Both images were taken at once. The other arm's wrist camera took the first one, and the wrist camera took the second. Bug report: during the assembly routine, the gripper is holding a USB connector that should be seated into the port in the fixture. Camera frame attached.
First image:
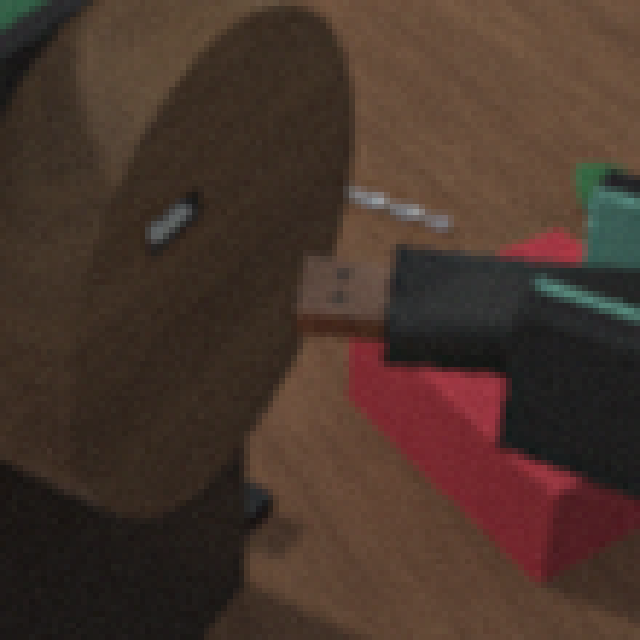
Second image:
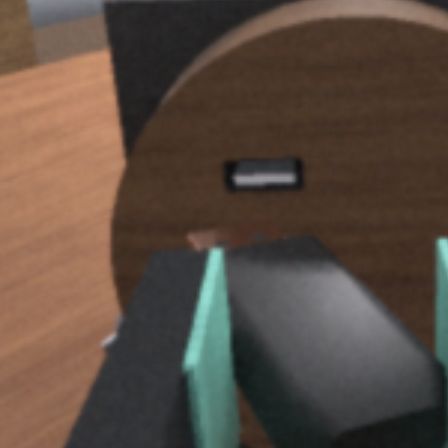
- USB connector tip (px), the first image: (299, 294)
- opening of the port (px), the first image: (175, 221)
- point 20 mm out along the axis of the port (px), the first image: (298, 266)
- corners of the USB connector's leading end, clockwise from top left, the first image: (304, 255), (303, 281), (293, 335), (294, 308)
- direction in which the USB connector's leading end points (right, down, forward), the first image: [-0.99, -0.10, 0.04]
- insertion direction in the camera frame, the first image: [-0.88, -0.27, 0.38]
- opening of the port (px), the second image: (263, 175)
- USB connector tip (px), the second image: (230, 240)
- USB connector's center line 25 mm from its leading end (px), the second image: (290, 317)
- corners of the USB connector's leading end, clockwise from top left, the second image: (187, 233), (269, 218), (271, 246), (191, 262)
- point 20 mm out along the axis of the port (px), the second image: (253, 221)
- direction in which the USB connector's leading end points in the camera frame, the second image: [-0.38, -0.42, 0.83]
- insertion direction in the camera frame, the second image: [0.01, -0.45, 0.89]
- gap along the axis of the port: 22.1 mm
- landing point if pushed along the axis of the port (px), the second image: (244, 187)
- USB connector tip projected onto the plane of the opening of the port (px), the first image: (163, 244)

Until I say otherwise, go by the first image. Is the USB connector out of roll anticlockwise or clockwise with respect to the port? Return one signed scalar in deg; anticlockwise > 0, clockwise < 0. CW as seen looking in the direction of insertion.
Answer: 0

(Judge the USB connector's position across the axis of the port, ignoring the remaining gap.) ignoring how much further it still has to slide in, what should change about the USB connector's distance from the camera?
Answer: make it farther

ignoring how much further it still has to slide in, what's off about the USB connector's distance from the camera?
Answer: it's too close

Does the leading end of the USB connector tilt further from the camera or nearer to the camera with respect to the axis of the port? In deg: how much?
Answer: nearer, 18°

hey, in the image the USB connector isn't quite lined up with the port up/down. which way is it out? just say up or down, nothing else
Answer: down

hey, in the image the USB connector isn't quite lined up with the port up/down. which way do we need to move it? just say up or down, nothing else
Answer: up

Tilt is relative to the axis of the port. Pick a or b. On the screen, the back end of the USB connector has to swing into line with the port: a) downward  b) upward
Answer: a

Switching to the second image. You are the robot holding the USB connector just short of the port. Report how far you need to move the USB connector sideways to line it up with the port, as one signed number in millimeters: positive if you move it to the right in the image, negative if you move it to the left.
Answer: +2.5 mm

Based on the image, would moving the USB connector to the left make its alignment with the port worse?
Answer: Yes
